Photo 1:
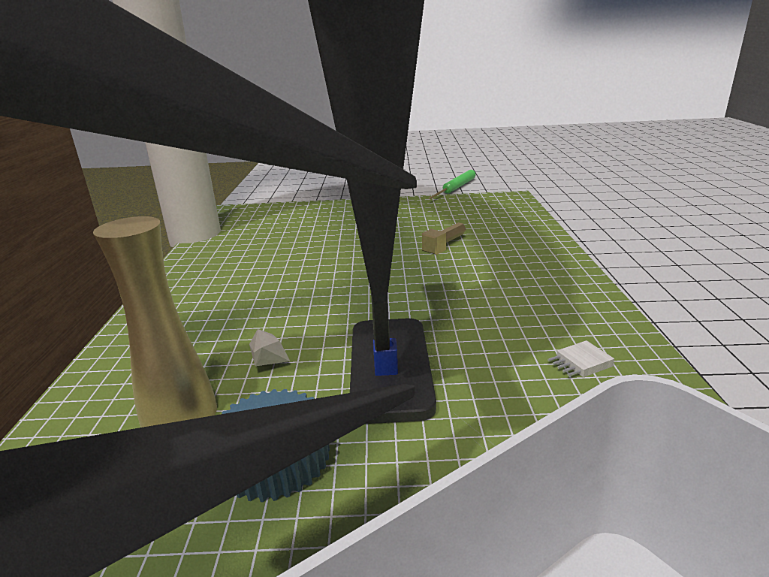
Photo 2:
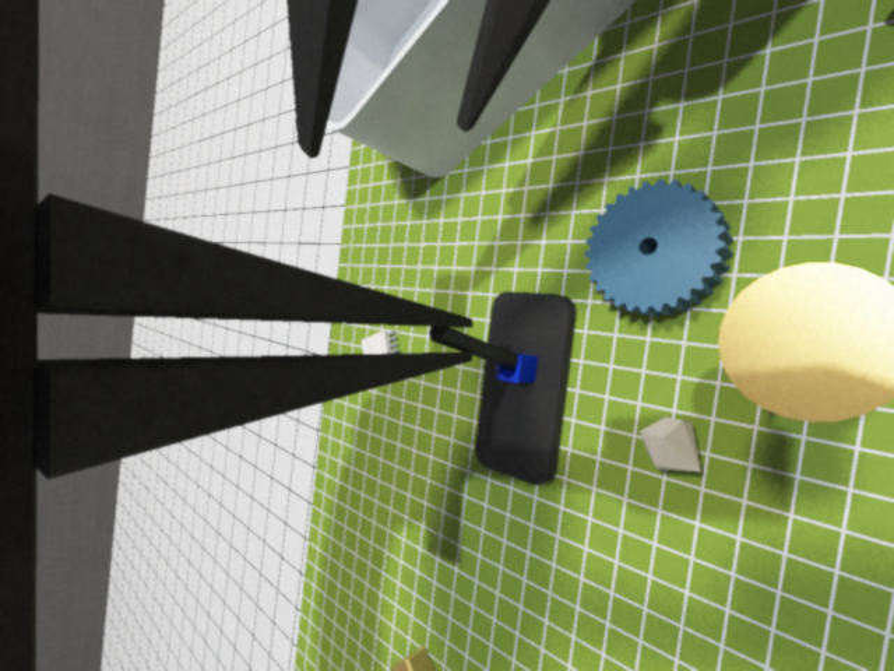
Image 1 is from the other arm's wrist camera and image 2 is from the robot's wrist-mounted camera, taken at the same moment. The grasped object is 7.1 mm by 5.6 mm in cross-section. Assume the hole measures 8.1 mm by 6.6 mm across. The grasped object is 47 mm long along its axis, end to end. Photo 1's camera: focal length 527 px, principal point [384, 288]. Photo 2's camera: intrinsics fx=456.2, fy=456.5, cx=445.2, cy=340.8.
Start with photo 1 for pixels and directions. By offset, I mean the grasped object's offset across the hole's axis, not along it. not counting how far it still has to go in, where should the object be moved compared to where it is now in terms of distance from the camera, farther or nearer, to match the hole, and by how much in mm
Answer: farther, 3.5 mm
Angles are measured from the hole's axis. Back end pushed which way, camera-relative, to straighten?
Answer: Away from the camera.
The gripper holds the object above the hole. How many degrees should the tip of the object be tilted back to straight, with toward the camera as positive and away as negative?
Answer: +10°
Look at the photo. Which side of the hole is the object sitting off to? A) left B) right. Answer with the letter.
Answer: A
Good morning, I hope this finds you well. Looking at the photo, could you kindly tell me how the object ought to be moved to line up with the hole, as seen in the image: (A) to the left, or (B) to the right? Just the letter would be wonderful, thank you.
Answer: B
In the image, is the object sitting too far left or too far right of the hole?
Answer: Left
